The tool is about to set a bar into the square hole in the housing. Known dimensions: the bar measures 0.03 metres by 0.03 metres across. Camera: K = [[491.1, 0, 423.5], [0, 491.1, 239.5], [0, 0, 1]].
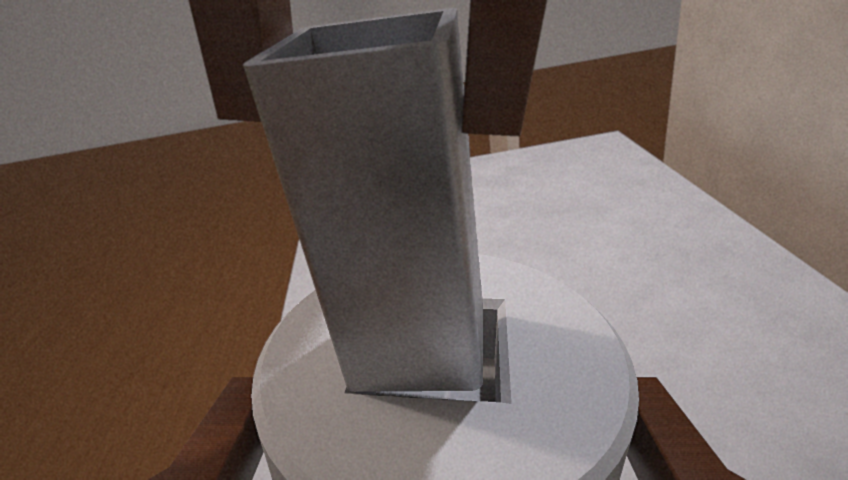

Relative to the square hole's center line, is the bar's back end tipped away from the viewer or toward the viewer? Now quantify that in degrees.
2 degrees toward
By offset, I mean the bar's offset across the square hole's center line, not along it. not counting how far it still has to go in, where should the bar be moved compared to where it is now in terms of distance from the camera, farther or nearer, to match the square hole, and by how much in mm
farther, 2.1 mm
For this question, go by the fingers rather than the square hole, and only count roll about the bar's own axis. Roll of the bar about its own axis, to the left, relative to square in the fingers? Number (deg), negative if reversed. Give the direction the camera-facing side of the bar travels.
0
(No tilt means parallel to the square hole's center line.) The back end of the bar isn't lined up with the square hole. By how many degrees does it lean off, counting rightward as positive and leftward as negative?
-6°
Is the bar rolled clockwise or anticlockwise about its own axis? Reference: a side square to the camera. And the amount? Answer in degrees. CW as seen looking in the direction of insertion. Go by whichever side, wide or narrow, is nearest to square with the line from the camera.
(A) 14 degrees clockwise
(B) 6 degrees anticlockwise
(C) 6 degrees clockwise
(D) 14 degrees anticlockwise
A
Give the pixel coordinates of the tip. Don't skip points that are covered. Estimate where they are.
(419, 340)
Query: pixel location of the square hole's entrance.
(433, 341)
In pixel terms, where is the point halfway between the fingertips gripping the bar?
(373, 115)
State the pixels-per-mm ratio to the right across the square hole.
4.1
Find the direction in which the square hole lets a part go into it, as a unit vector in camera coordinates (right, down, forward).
[0.03, 0.86, 0.51]
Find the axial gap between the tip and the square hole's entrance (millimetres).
2.2
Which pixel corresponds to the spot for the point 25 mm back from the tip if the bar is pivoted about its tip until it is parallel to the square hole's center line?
(415, 251)
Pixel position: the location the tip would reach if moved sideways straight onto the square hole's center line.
(433, 334)
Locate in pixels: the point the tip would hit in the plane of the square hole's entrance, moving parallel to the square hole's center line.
(419, 347)
